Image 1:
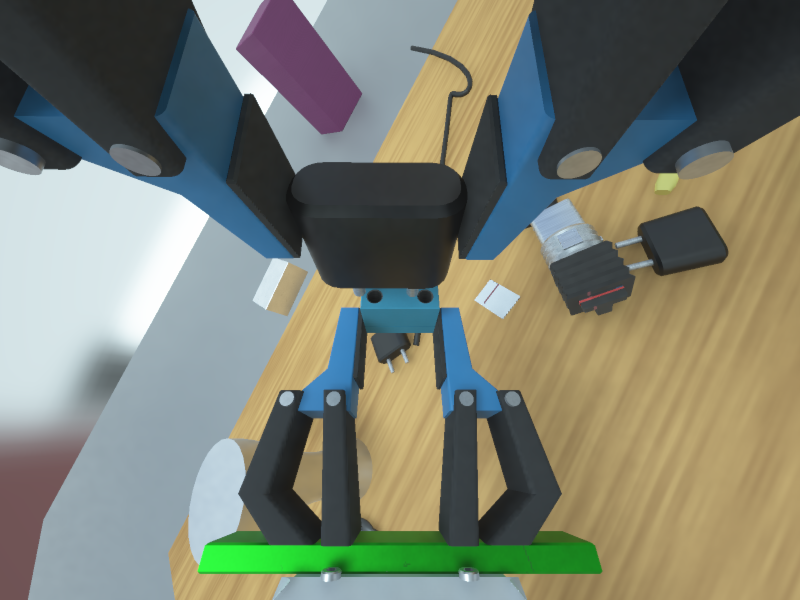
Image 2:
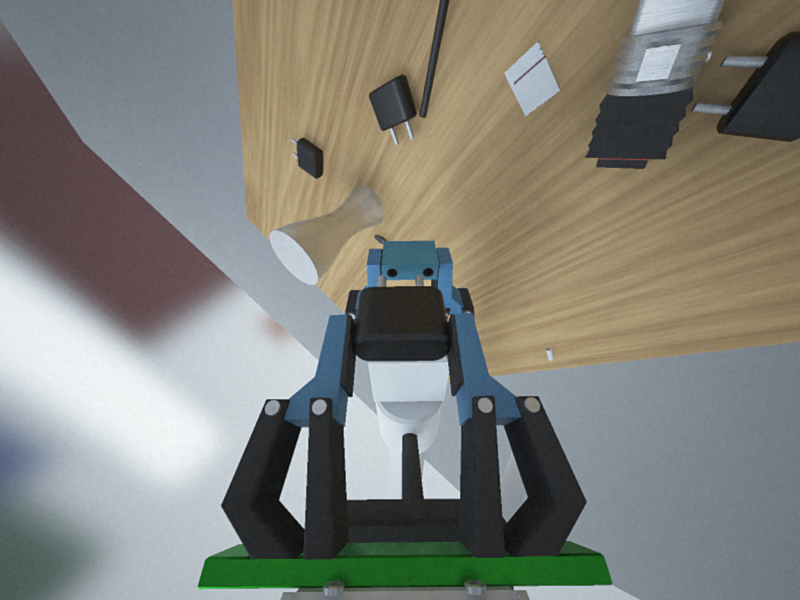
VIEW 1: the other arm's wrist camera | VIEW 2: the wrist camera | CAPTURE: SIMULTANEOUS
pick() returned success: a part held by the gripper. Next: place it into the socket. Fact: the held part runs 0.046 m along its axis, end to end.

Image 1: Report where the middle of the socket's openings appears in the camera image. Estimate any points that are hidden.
[399, 296]

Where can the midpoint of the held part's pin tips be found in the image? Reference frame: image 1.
[386, 292]

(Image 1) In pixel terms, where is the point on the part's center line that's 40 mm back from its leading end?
[378, 205]

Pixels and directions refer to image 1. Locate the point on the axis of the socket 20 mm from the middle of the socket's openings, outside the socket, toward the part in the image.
[399, 264]

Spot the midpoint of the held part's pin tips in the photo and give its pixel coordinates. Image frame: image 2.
[400, 277]

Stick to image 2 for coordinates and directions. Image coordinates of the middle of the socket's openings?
[410, 272]

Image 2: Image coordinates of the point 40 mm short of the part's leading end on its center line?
[401, 338]

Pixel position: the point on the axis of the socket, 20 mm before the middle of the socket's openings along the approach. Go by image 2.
[411, 298]

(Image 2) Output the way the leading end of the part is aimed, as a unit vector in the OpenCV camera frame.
[0.00, -0.68, 0.73]

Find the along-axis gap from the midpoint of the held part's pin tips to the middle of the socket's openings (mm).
3.6 mm

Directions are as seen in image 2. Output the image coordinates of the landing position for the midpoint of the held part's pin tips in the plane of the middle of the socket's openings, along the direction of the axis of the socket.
[400, 273]

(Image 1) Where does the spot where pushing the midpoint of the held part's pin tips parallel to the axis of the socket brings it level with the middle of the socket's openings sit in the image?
[386, 297]

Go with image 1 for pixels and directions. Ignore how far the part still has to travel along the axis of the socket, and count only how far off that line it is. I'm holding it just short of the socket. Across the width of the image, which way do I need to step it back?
To the right.

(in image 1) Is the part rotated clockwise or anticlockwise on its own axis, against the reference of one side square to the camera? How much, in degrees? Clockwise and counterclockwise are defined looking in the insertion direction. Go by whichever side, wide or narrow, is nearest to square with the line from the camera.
Clockwise, 6 degrees

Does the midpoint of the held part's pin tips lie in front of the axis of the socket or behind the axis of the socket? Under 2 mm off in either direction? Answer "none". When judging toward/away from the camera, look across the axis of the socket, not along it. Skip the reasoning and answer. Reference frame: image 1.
none
